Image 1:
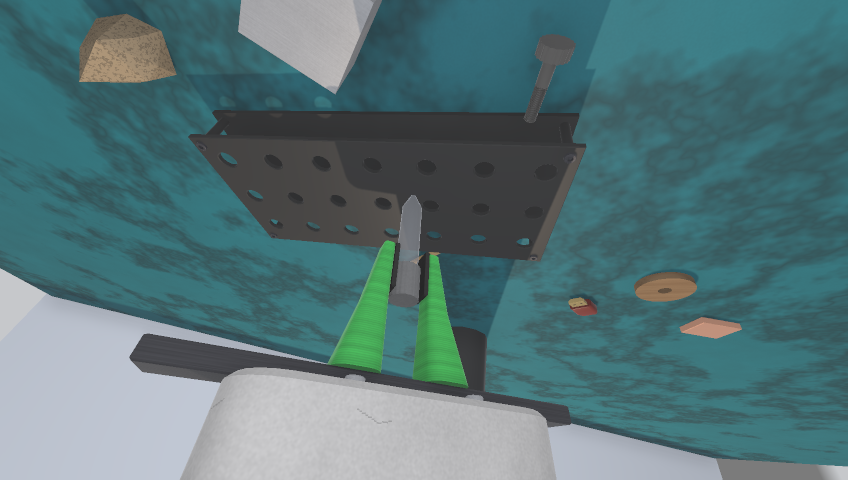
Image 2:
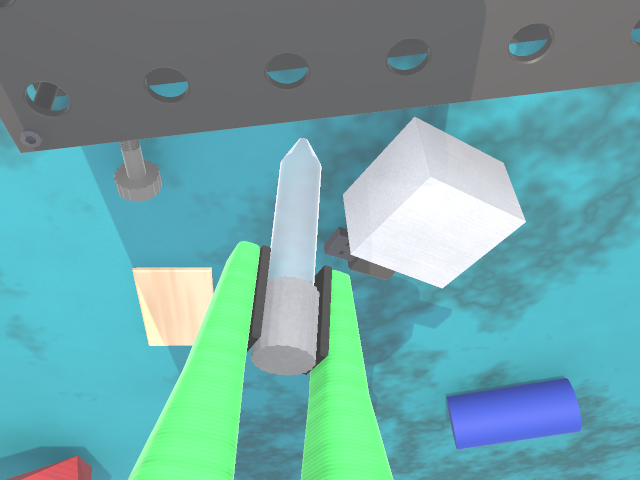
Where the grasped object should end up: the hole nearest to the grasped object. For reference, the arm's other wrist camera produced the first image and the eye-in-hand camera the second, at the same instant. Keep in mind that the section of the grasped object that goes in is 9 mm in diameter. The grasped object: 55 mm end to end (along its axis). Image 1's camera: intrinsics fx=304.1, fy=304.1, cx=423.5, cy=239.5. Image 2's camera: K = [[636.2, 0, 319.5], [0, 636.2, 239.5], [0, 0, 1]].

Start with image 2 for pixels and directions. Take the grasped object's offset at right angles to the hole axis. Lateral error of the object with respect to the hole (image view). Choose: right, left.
Right

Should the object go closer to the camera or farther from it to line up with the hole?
Closer

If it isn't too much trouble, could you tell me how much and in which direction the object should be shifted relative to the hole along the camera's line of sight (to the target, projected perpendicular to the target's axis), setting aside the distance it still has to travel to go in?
2.4 mm toward the camera

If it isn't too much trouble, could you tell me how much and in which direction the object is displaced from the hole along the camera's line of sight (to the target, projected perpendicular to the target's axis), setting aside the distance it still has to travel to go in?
2.4 mm away from the camera

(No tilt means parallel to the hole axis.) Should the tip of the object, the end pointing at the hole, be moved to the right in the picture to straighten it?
No

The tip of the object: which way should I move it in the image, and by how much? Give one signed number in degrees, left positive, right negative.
7°

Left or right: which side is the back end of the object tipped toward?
Left

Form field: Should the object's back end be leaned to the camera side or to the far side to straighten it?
The back end should be leaned 2° to the camera side.
